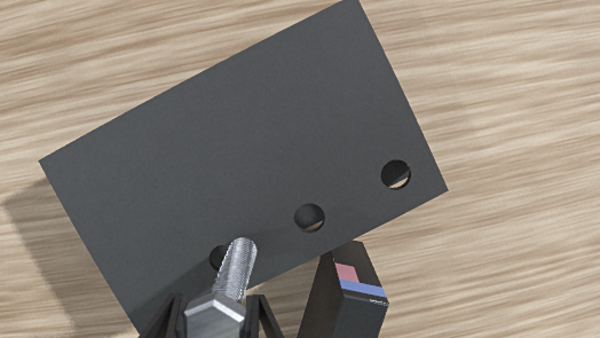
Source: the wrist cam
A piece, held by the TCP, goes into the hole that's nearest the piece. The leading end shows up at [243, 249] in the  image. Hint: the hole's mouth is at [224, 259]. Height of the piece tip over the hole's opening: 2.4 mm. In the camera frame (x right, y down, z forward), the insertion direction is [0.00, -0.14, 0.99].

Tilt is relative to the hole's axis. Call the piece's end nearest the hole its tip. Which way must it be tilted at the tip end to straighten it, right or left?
left
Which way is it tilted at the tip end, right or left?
right
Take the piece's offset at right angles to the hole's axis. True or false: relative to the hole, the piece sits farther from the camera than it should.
False
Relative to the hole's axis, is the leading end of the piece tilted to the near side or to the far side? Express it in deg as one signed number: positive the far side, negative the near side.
-2
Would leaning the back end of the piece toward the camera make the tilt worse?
No
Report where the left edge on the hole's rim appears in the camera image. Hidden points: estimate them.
[209, 256]
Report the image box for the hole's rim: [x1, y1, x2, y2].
[209, 244, 239, 273]
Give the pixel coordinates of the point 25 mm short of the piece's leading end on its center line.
[232, 278]
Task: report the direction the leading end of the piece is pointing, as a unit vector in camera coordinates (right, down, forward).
[0.08, -0.17, 0.98]
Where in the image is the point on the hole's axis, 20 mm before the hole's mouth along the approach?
[219, 280]
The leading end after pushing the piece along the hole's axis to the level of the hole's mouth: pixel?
[243, 247]
